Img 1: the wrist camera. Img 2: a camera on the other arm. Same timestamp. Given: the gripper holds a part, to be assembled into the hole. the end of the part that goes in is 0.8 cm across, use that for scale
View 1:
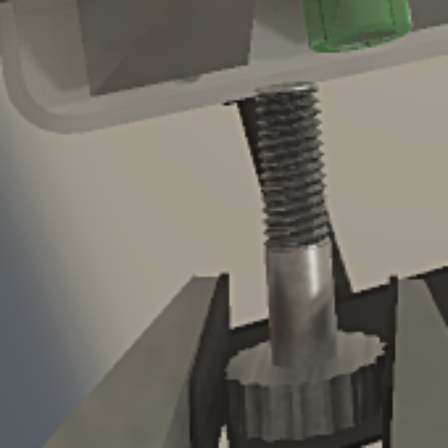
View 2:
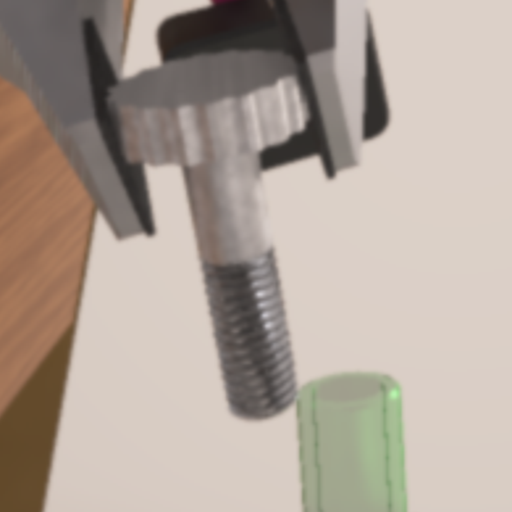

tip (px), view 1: [286, 84]
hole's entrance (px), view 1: [361, 39]
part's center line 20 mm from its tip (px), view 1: [298, 255]
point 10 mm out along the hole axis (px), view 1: [377, 125]
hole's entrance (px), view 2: [348, 388]
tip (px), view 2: [264, 400]
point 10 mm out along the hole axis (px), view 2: [343, 305]
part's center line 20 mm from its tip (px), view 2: [233, 234]
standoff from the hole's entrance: 2.3 mm
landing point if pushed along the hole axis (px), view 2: [265, 421]
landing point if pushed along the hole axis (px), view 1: [283, 66]

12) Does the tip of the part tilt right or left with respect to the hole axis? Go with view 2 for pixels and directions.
right

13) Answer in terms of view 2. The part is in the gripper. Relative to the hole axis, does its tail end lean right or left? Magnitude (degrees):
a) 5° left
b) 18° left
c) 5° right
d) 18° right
a

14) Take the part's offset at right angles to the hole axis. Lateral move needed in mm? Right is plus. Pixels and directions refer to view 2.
9.5 mm

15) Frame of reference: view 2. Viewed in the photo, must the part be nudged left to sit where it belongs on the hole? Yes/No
No

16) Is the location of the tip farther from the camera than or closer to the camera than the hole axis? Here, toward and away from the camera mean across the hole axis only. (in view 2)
closer

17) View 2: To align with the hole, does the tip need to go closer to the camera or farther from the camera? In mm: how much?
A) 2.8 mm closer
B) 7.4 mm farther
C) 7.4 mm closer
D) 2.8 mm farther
B

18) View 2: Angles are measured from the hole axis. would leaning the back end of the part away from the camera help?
yes

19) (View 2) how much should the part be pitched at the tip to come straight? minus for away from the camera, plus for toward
+12°
